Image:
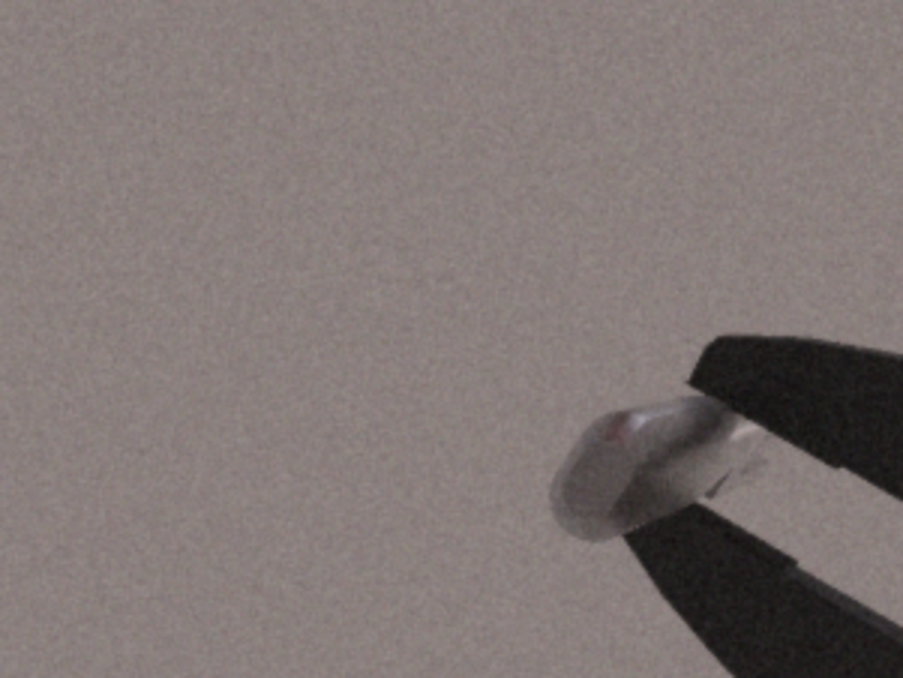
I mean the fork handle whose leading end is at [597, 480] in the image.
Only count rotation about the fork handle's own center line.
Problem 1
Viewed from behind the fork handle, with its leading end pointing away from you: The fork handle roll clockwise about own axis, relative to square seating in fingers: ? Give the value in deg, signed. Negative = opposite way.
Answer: -6

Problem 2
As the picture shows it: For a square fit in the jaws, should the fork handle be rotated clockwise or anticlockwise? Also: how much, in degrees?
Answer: anticlockwise, 6°

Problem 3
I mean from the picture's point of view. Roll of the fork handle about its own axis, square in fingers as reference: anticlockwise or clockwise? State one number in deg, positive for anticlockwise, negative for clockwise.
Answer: -6

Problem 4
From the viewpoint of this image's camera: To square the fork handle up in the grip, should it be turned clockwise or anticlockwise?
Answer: anticlockwise
